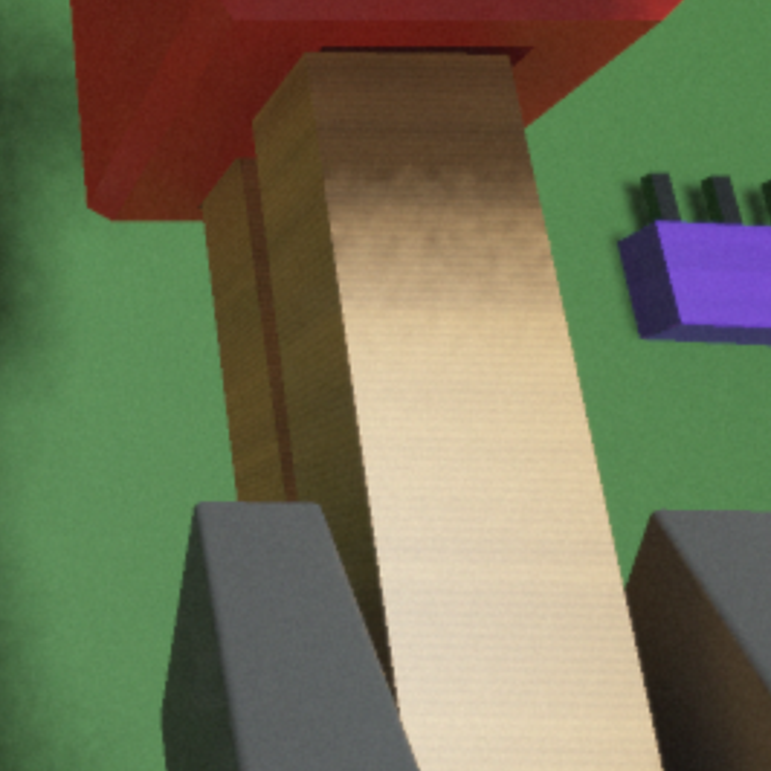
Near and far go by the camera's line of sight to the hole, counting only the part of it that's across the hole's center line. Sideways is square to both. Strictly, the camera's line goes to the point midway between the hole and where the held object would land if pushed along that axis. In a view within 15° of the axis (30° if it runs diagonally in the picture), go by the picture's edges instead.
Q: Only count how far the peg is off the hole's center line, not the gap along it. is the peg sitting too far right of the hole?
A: no
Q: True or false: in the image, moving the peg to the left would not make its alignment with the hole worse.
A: False
